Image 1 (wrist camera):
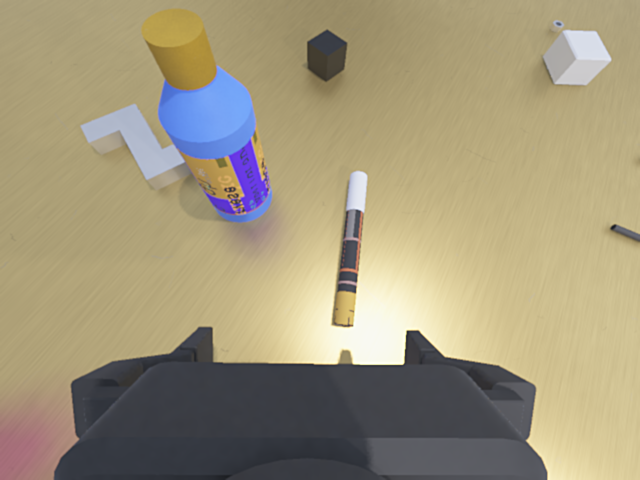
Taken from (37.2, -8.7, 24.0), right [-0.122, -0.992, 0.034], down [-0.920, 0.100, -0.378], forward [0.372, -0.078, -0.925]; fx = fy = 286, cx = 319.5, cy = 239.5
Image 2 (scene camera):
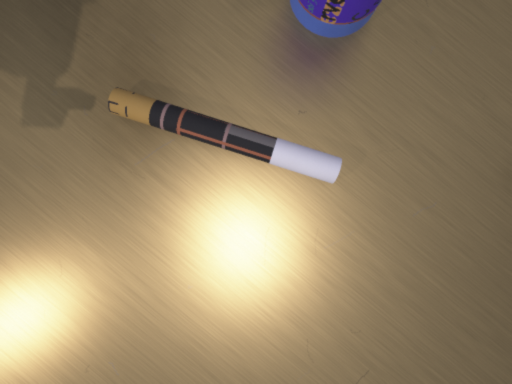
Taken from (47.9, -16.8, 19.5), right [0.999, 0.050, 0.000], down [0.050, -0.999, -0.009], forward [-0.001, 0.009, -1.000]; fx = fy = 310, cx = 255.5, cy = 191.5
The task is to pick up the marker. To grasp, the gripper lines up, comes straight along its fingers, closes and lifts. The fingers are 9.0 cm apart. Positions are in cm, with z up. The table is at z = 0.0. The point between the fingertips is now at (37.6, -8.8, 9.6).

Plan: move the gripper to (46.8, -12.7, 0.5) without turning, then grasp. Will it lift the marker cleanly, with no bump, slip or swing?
Yes.

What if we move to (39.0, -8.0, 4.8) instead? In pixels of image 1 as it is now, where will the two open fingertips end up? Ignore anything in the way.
(224, 327) and (365, 329)

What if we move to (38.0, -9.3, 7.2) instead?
(236, 338) and (398, 341)

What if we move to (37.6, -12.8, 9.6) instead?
(300, 334) and (485, 336)

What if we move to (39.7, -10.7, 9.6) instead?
(253, 295) and (430, 299)

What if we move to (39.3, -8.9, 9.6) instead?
(216, 309) and (398, 312)

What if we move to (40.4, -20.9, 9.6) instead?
(445, 261) and (608, 265)

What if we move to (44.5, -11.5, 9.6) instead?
(264, 210) and (422, 214)

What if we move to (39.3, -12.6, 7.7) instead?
(295, 306) and (453, 308)
